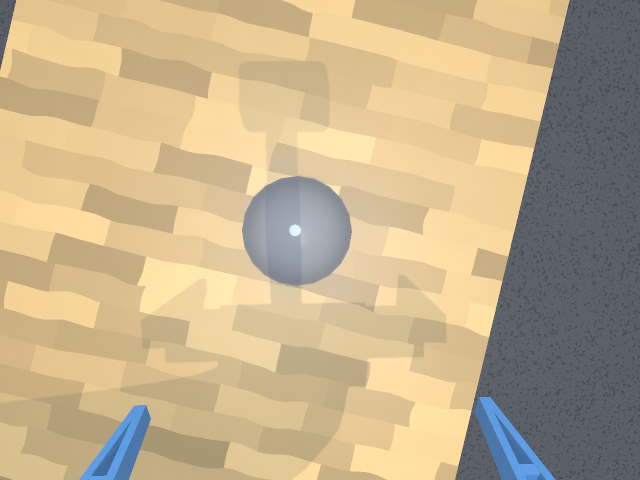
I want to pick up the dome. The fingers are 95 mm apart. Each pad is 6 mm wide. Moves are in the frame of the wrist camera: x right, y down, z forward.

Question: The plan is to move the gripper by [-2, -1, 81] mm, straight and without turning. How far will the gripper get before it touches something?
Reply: All the way

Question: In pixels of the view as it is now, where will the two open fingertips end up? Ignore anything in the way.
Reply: [217, 337] and [407, 333]

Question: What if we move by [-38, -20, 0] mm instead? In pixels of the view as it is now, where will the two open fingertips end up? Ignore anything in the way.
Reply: [15, 343] and [346, 336]

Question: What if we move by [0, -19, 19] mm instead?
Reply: [173, 330] and [454, 324]

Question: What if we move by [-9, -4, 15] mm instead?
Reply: [142, 378] and [432, 372]

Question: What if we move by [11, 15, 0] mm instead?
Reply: [185, 463] and [513, 454]
